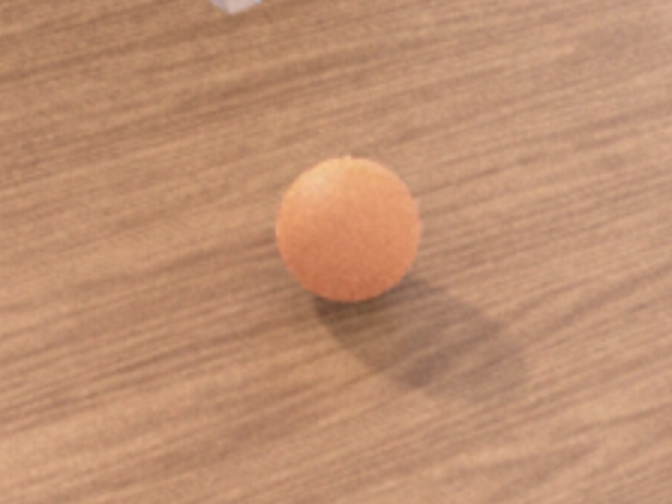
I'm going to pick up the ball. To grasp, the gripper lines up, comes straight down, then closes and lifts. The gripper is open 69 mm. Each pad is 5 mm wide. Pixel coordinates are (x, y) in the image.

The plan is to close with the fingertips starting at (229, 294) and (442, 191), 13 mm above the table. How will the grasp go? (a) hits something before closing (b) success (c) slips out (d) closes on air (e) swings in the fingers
b
